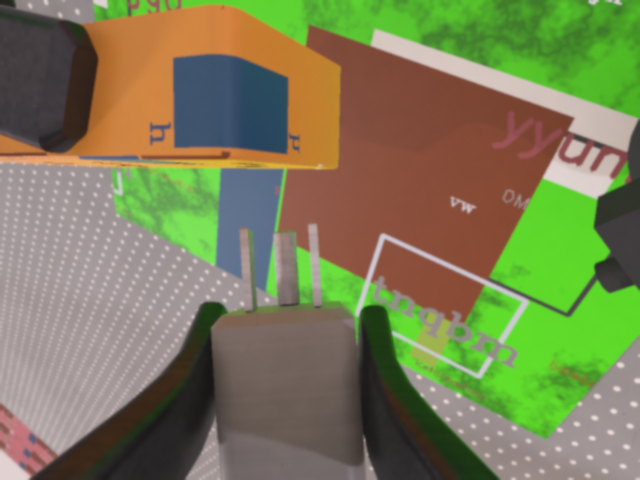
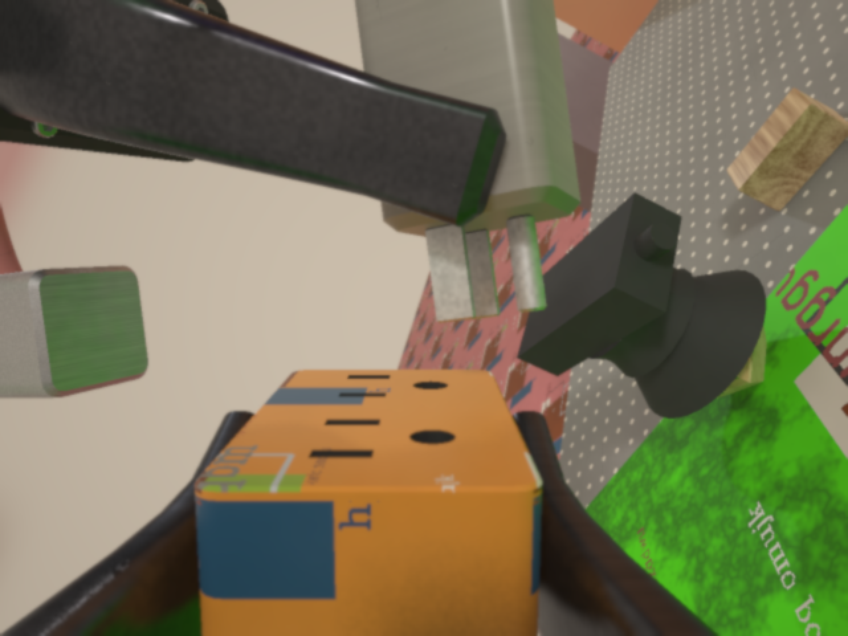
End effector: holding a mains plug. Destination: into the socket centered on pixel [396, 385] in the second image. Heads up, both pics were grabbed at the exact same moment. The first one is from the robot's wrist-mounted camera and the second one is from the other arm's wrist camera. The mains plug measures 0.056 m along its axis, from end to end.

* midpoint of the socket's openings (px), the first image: (232, 165)
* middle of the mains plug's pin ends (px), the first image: (281, 228)
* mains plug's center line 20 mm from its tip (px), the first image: (288, 329)
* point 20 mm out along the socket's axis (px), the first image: (233, 282)
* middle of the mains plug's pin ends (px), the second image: (498, 315)
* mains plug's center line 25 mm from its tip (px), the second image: (479, 168)
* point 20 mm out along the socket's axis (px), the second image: (395, 267)
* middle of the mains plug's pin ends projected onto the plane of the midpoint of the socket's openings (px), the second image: (497, 385)
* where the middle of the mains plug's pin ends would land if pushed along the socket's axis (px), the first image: (282, 168)
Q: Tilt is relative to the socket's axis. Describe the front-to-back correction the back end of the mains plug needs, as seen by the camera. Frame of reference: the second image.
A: Leaning toward the camera
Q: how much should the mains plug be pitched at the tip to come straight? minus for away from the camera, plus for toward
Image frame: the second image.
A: -9°
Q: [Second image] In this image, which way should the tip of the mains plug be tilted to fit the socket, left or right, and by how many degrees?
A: Left, 8 degrees
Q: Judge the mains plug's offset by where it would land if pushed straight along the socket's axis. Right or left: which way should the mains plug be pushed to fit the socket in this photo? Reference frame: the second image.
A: It should be pushed to the left.
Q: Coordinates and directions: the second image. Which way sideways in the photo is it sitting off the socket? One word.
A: right
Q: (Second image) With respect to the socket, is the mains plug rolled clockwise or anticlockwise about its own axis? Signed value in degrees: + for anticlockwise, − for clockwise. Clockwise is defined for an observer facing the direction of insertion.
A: -24
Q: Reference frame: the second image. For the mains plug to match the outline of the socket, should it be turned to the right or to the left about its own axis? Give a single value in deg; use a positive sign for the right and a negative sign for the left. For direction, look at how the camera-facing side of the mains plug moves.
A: 24
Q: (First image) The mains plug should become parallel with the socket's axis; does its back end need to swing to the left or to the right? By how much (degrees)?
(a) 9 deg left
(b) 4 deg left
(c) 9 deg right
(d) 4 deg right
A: b
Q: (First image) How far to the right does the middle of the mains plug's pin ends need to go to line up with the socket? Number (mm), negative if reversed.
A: -8.9
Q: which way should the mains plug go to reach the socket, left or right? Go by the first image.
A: left
